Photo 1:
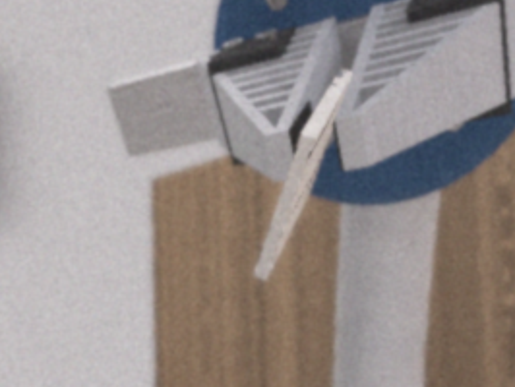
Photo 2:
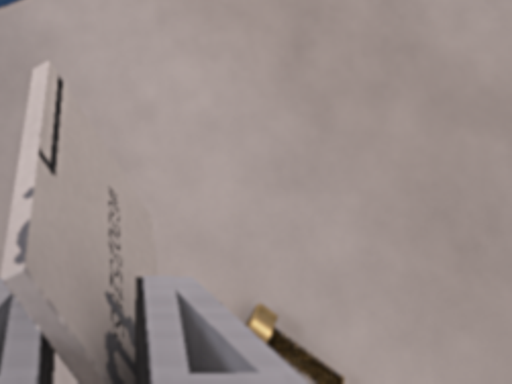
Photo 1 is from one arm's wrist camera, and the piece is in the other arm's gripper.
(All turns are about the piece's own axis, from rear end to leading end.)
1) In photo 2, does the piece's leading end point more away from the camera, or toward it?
away
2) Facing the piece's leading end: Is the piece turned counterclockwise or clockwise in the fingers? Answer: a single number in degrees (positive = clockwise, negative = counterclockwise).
30
